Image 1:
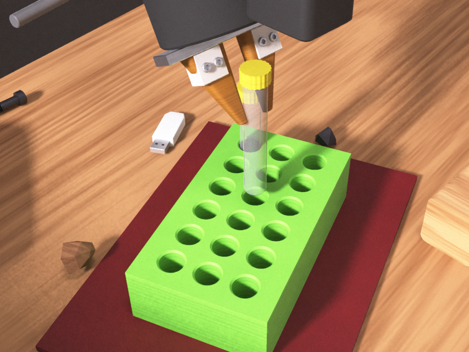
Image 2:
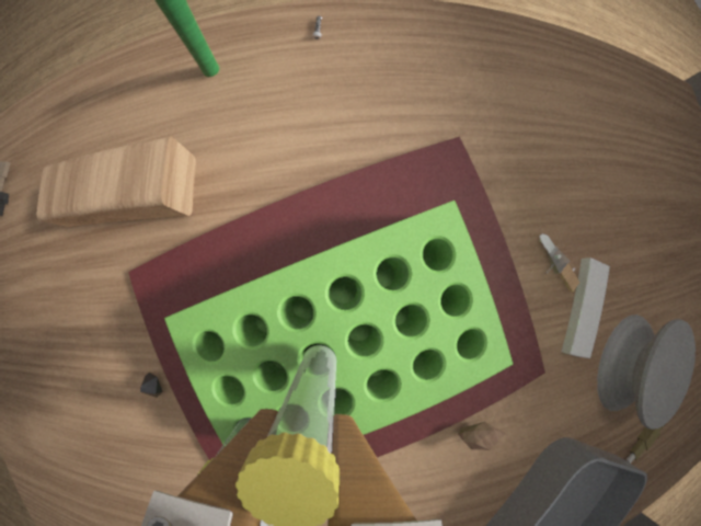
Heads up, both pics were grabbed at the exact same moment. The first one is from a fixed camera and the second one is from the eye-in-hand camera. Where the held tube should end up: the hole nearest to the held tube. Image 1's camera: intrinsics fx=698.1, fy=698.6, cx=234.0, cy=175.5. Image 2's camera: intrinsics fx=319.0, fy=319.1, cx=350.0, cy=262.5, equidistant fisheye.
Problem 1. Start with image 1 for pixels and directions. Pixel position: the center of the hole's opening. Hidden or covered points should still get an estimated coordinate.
[255, 195]

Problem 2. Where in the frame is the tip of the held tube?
[255, 188]

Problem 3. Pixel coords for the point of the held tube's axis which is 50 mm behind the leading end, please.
[255, 122]

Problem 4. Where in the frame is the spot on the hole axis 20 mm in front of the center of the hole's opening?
[255, 171]

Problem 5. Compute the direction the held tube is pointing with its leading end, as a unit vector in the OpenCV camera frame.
[0.02, 0.76, 0.65]

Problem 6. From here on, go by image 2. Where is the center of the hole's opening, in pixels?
[316, 359]

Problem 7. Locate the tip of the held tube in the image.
[320, 361]

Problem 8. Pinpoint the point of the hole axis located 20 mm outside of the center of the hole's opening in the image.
[313, 373]

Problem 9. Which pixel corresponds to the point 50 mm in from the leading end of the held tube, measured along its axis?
[307, 411]

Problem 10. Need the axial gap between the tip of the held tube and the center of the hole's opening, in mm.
9 mm

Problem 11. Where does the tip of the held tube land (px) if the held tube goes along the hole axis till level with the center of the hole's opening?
[321, 356]

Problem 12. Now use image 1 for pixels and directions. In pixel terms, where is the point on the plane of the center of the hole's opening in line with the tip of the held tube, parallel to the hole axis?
[255, 198]

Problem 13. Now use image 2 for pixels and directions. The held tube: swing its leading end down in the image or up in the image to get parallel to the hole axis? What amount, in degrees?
Down, 1 degree

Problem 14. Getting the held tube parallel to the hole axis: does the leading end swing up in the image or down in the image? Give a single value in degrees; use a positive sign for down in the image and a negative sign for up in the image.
1

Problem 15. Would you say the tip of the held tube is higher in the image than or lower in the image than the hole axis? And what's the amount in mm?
Higher, 2 mm

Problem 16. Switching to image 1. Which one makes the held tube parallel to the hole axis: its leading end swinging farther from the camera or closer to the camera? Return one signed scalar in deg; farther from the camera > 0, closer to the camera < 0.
1

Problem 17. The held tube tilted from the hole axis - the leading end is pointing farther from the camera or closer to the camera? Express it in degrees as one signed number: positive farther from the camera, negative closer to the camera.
-1
